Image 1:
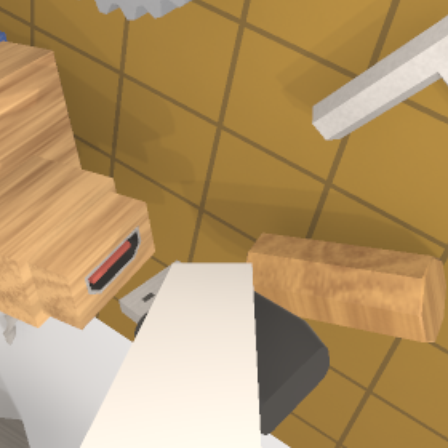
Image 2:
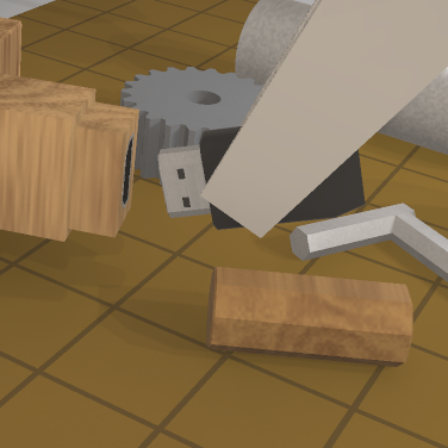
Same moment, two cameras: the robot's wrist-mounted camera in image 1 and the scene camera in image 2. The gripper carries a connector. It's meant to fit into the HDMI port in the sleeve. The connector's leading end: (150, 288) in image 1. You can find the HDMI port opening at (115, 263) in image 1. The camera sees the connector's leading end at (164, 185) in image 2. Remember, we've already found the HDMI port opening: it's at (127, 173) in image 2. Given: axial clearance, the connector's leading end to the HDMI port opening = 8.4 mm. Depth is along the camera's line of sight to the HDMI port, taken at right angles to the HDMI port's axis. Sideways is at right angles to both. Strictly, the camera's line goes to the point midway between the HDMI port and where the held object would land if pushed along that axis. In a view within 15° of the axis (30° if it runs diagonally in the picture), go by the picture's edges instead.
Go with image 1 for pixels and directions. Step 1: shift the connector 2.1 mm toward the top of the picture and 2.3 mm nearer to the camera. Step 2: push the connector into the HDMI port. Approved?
No. Tilt the connector's tail end 9.3° toward the top of the picture and 13.9° further from the camera, pivoting on its tip. Roll it 2.1° anticlockwise, as seen from its tail end. Then make that move, and push it straight in.
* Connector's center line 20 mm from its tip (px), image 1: (217, 334)
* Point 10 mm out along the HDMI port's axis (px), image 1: (155, 277)
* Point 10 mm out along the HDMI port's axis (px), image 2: (174, 181)
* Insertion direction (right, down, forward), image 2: [-0.97, -0.17, 0.17]
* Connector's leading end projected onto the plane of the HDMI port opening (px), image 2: (123, 178)
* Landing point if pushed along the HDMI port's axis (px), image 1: (117, 275)
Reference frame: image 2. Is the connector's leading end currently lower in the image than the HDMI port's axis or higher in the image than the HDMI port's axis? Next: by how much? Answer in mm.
1.2 mm lower
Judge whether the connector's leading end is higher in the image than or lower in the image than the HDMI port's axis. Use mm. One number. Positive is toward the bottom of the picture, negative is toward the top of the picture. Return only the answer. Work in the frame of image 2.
+1.2
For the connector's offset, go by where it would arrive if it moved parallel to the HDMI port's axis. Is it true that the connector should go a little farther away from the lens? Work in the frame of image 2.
Yes
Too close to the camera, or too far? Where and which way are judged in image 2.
Too close.
